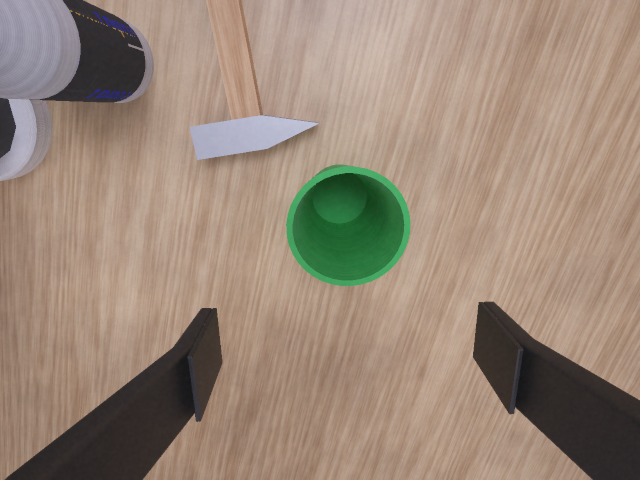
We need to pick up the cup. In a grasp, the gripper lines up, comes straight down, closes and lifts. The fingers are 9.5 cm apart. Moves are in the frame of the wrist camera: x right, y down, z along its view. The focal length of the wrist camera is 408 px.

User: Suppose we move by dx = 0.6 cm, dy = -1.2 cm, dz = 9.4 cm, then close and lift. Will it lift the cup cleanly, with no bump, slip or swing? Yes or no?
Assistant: No
